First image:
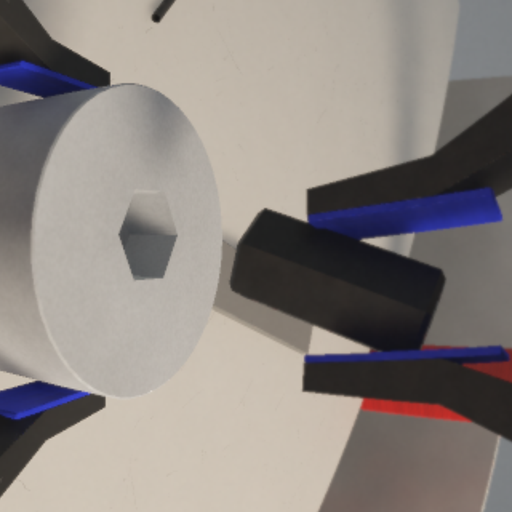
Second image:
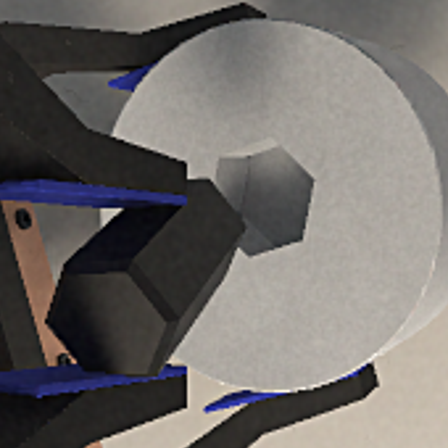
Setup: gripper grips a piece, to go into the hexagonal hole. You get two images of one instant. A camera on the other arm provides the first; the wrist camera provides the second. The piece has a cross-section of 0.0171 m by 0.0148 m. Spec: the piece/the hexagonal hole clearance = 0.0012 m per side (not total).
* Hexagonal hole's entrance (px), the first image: (150, 234)
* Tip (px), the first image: (249, 252)
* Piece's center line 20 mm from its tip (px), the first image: (357, 292)
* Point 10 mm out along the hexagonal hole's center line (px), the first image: (194, 235)
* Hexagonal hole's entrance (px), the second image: (260, 197)
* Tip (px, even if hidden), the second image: (190, 227)
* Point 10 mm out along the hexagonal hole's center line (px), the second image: (233, 200)
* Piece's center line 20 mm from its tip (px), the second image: (144, 281)
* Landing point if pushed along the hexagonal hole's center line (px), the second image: (255, 217)
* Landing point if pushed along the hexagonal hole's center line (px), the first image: (144, 249)
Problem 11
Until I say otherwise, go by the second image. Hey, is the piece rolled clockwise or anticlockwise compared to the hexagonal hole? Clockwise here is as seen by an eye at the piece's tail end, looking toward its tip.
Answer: Clockwise
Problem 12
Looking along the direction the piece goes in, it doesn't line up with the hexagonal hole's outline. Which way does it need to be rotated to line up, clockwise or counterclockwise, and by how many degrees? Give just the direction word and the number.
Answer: counterclockwise 15
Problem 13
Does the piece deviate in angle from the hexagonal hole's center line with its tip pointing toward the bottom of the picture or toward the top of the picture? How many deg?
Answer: Up, 17°
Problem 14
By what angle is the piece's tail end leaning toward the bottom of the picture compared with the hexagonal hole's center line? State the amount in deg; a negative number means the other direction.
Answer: 17
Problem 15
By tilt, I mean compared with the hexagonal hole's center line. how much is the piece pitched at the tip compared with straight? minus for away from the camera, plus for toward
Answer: -8°
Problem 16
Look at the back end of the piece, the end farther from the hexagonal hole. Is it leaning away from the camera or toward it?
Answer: Toward it
